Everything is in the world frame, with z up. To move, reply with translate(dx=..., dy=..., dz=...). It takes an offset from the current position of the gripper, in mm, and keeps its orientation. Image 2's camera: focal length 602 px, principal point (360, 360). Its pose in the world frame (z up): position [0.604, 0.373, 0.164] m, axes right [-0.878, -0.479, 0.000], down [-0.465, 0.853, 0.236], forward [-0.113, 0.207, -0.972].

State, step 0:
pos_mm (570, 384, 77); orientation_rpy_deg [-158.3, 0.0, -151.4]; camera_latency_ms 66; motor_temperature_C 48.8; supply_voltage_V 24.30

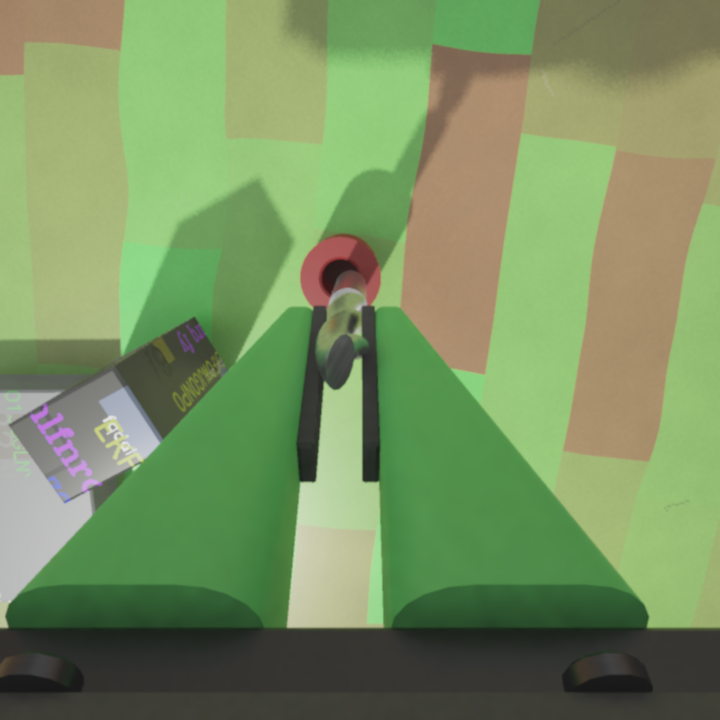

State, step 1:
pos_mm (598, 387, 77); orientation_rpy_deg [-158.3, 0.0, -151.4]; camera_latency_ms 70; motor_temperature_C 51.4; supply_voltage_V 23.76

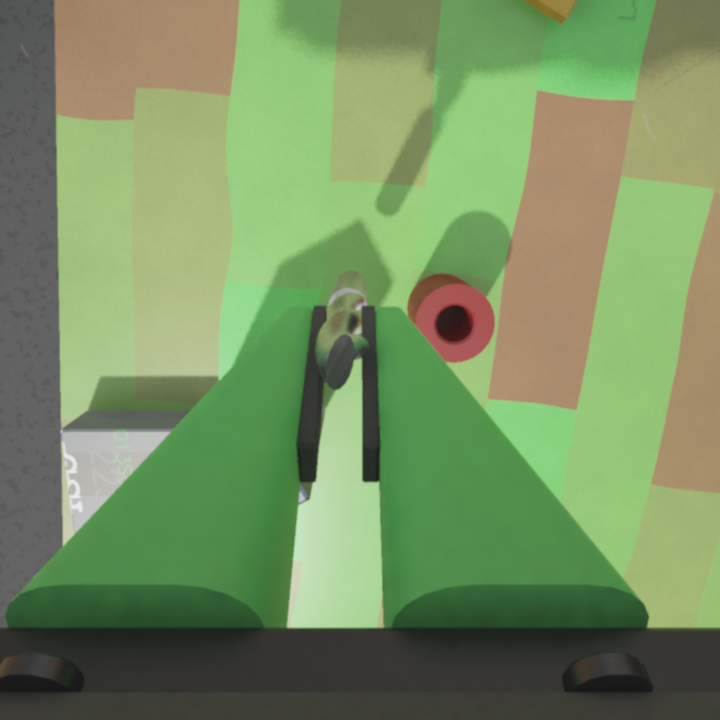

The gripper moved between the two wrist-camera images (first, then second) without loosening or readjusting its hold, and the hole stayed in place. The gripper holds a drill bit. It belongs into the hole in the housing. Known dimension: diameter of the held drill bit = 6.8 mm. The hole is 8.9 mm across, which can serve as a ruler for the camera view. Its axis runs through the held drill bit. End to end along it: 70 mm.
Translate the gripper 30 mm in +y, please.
translate(dx=0, dy=30, dz=0)
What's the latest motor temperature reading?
51.4 C
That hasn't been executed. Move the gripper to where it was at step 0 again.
translate(dx=-28, dy=-3, dz=0)
